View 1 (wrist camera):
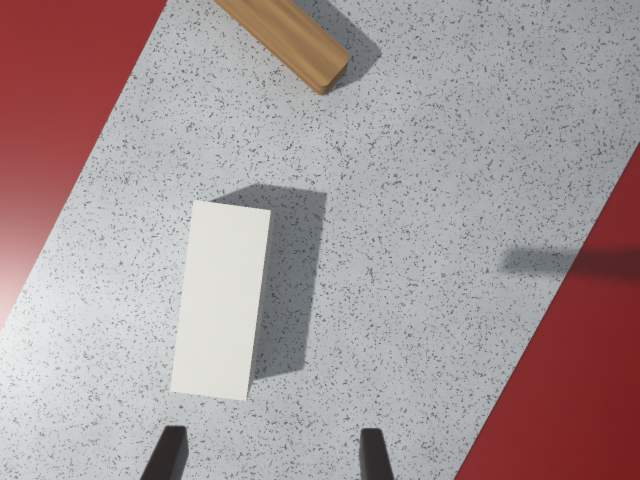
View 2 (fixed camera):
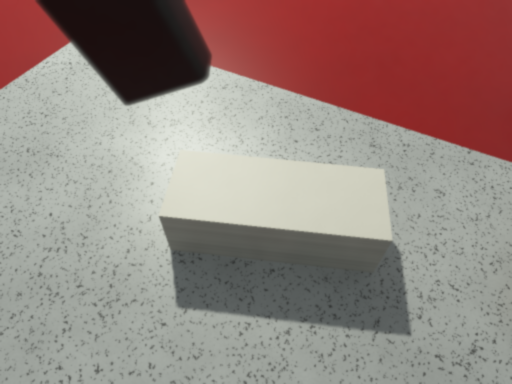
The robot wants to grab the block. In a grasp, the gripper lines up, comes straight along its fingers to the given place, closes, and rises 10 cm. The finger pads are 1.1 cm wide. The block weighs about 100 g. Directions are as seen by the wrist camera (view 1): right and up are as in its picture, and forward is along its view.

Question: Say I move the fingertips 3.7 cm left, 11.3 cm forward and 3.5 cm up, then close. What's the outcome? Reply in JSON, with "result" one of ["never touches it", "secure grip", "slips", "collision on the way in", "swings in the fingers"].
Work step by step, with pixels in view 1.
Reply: Open fingertips: (177, 282) and (270, 284)
Their height above the table: 2.0 cm
Way in: clear.
The fingers overlap it by 1.3 cm from their tips.
Width at the pads: 3.9 cm
Once gripped, the pads press on it about 5° from head-on.
Weight: about 100 g
Center of mass: (225, 296)
The pads can hold that.
Answer: {"result": "secure grip"}

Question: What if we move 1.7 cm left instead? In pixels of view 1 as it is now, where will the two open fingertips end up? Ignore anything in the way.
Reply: (129, 441) and (301, 443)

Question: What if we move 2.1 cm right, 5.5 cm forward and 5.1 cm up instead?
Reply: (279, 255) and (400, 258)

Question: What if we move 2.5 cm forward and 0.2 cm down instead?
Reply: (208, 414) and (353, 417)

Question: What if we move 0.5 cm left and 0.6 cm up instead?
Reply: (170, 420) and (342, 423)

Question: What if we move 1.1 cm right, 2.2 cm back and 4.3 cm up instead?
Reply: (206, 300) and (412, 304)

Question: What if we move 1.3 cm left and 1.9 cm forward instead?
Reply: (162, 416) and (313, 419)

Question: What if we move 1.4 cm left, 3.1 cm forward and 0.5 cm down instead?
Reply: (174, 417) and (313, 419)
